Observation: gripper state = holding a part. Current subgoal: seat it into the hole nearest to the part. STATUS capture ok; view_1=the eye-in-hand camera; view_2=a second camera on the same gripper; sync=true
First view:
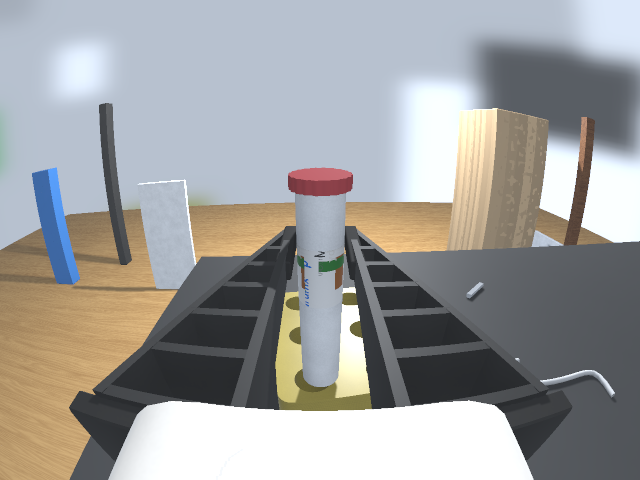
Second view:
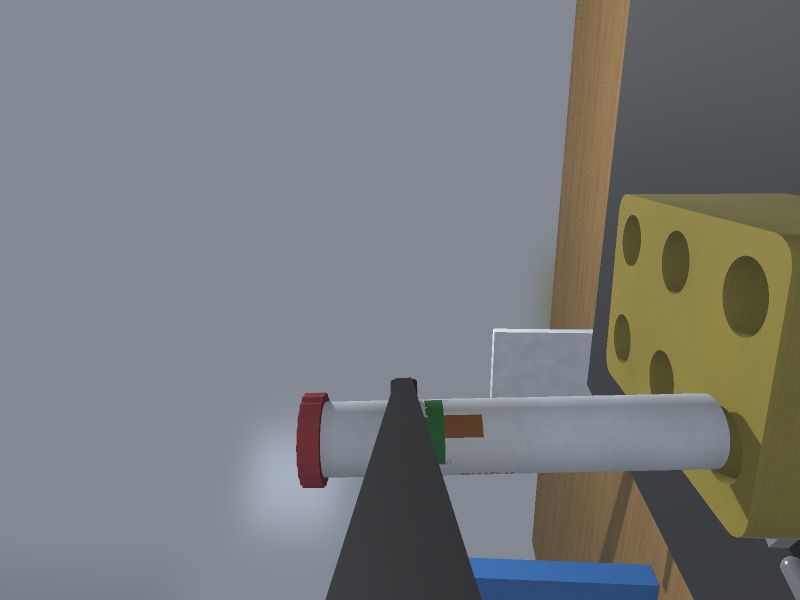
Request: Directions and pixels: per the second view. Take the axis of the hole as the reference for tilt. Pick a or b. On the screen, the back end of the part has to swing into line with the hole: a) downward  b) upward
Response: b
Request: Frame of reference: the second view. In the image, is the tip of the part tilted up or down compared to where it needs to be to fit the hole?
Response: up
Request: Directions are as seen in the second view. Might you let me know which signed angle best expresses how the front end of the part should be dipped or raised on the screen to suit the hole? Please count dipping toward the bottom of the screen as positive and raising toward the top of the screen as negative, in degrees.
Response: +3°
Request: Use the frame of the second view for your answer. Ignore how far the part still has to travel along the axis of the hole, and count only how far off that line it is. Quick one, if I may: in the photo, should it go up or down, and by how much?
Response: Down, 4 mm
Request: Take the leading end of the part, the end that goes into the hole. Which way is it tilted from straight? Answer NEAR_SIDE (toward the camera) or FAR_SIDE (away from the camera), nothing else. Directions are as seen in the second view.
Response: FAR_SIDE
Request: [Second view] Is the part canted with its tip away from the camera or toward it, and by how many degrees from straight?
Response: Tip away from the camera, 3°
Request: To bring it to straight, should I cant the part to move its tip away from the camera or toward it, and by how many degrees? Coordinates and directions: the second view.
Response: Tip toward the camera, 3°
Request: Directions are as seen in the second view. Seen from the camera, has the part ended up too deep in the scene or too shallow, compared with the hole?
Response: Too shallow
